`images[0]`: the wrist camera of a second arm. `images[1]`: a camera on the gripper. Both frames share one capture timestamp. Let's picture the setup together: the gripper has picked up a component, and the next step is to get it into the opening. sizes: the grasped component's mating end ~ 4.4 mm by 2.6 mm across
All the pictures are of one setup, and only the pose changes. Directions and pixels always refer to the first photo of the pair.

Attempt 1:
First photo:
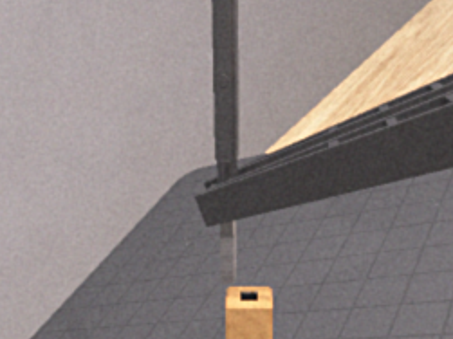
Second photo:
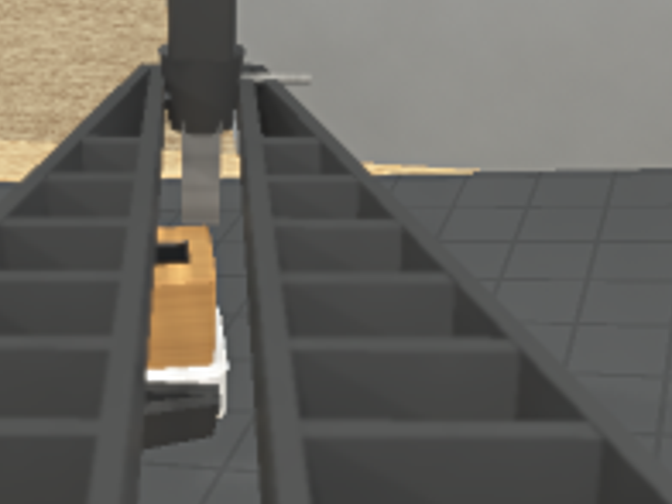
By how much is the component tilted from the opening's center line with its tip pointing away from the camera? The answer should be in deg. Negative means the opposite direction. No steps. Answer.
0

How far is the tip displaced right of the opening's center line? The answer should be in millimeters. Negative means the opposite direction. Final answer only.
-4

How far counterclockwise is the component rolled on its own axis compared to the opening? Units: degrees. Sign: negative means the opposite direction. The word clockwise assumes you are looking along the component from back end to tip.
-6

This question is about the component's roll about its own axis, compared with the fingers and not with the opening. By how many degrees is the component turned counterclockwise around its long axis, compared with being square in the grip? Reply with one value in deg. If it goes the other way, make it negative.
0

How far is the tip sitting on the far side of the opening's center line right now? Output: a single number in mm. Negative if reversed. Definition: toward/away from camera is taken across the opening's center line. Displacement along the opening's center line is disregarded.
5

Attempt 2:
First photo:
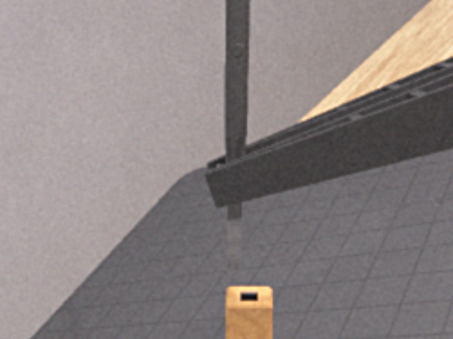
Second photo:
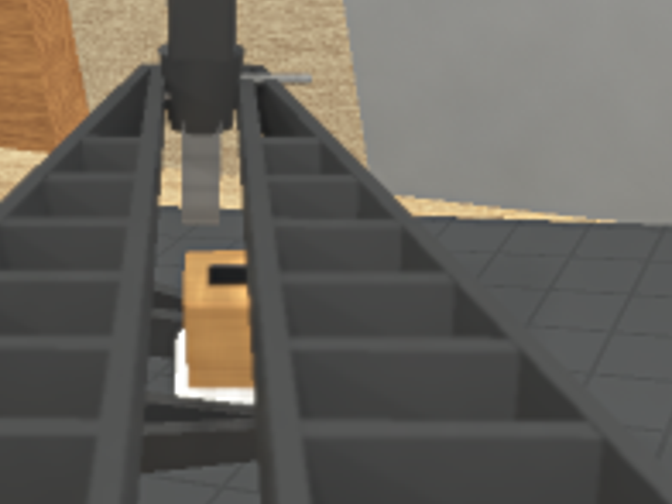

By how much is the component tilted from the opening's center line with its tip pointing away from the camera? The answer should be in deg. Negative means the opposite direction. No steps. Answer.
-2

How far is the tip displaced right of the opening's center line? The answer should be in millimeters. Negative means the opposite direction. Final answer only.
-3

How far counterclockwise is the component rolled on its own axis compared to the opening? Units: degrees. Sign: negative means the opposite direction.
1

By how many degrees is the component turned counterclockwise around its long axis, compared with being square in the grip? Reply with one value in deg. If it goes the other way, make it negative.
0

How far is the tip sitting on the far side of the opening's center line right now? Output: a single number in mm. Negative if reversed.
-3

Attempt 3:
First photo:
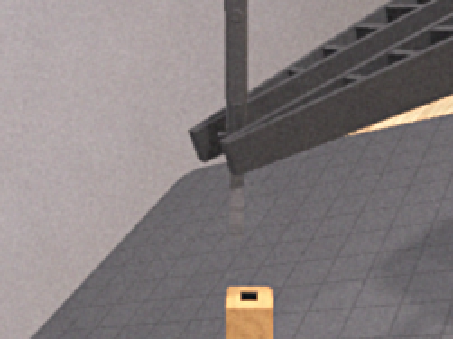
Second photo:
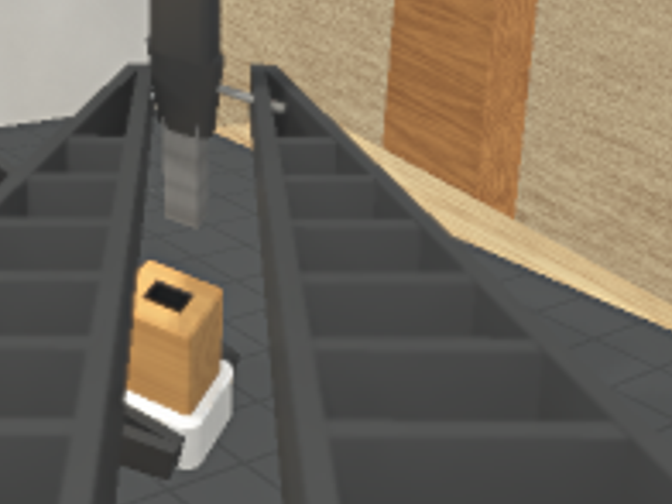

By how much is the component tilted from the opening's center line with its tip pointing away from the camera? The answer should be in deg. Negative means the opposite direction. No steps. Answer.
0

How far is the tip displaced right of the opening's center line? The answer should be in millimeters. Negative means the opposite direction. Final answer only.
-2

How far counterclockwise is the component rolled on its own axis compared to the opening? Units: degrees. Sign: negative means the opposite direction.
1

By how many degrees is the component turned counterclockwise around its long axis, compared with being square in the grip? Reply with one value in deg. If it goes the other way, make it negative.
-27

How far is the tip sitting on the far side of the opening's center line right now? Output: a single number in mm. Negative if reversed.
1

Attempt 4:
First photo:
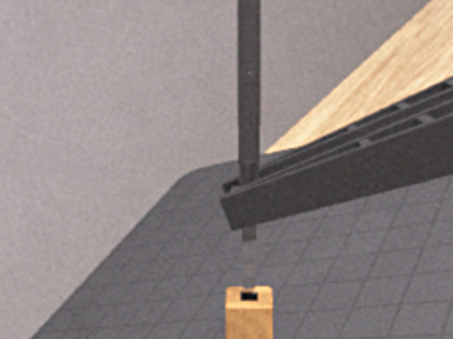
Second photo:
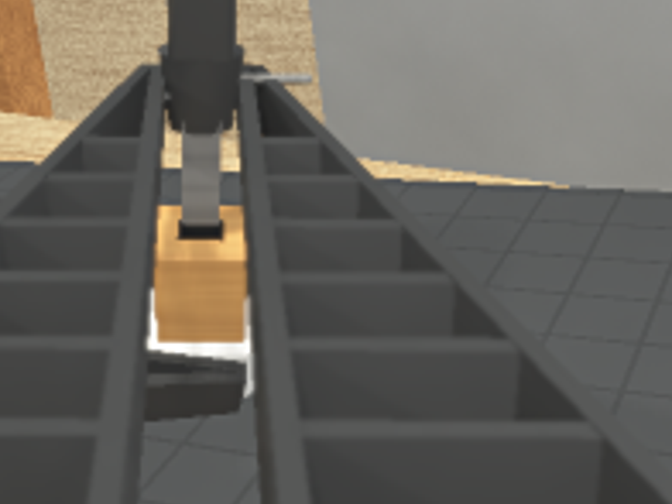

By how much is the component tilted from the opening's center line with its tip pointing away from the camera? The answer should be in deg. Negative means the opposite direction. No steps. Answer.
0

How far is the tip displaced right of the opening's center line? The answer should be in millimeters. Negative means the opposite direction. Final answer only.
0

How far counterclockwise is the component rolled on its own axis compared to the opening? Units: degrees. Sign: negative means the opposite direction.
0

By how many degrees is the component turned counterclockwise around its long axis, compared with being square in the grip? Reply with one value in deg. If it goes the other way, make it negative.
0

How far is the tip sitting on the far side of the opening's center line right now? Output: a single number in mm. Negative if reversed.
0

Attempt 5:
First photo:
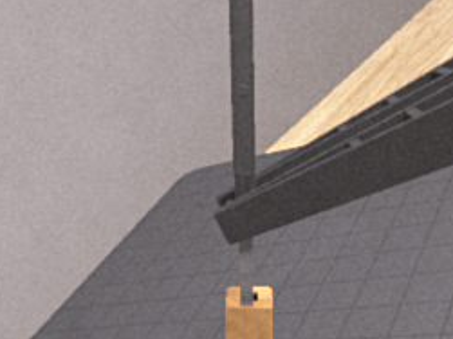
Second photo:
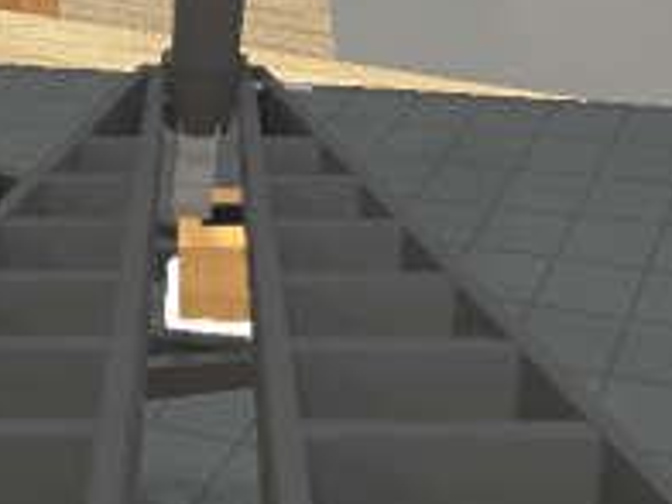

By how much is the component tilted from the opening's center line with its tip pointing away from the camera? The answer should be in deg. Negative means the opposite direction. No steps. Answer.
-3

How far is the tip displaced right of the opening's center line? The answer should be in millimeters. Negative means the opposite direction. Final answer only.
0

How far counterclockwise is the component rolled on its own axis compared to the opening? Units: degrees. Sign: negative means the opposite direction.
0

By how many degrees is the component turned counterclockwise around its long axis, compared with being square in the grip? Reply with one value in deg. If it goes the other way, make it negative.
0

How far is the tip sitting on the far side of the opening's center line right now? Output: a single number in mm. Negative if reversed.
-4

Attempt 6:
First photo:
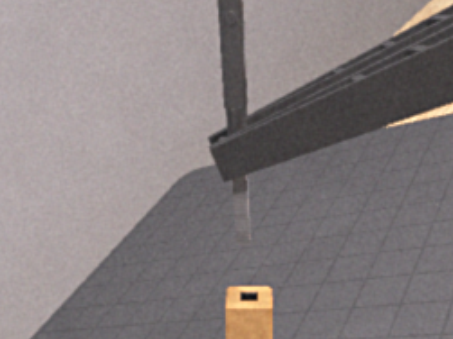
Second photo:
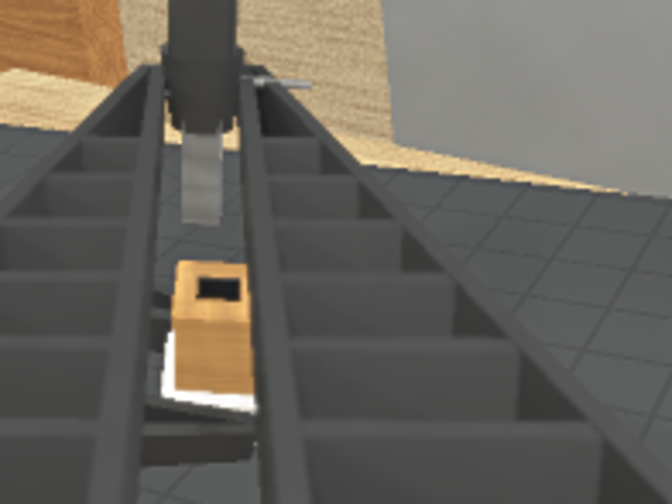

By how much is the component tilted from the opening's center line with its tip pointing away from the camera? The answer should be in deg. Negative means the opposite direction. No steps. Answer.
0

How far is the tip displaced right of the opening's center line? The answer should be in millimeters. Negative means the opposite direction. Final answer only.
-1

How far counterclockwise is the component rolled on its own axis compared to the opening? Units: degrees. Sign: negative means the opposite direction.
-2

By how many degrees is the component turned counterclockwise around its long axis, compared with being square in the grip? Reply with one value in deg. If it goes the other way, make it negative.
-5

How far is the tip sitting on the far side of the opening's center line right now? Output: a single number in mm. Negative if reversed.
-2
